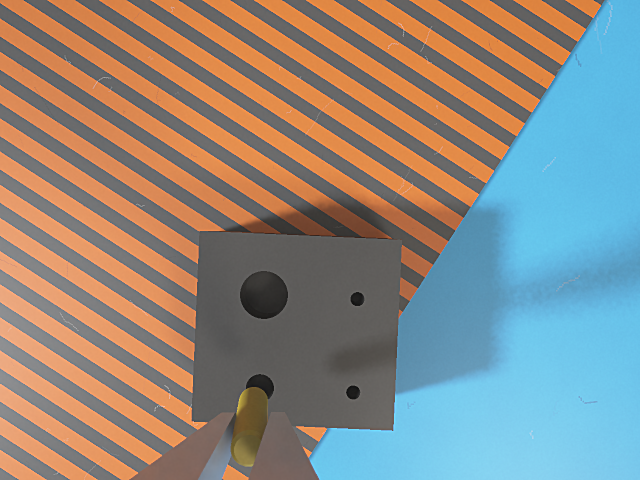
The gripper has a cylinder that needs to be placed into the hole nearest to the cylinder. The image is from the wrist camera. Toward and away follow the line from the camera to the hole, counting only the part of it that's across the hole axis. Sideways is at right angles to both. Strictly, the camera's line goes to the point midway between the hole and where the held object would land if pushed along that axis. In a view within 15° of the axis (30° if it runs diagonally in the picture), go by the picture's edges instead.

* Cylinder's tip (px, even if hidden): [253, 400]
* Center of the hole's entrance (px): [259, 388]
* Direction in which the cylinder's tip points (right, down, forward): [-0.11, 0.00, 0.99]
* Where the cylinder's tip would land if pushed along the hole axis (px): [261, 382]

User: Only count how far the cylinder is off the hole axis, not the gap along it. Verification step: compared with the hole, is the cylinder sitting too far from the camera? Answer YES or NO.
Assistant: NO

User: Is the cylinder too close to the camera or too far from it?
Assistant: Too close

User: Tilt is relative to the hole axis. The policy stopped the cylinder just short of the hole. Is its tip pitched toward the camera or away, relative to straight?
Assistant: Its tip is pitched away from the camera.

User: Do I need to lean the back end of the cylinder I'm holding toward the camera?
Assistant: No.
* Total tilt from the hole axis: 6°
